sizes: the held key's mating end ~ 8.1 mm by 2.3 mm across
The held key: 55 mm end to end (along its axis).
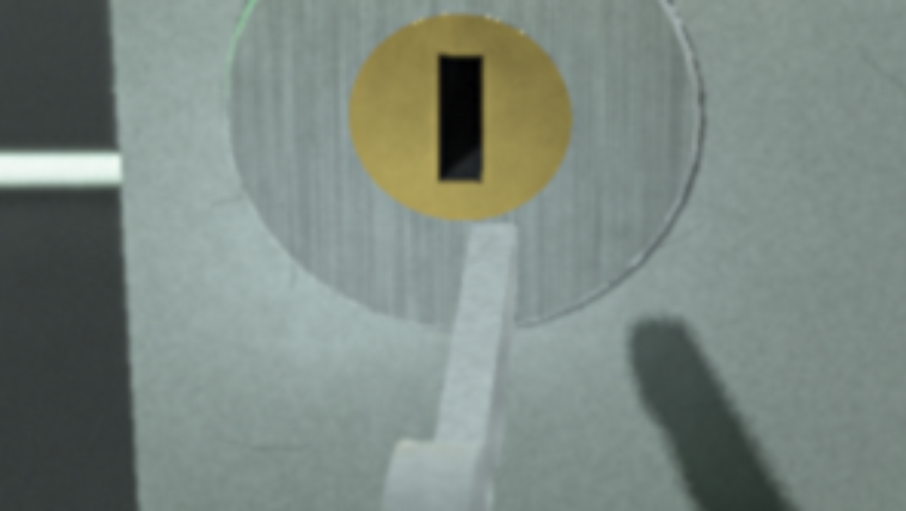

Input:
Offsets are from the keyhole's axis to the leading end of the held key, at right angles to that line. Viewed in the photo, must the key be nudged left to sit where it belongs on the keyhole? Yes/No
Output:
Yes
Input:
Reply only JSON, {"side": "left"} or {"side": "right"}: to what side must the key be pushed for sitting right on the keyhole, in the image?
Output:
{"side": "left"}
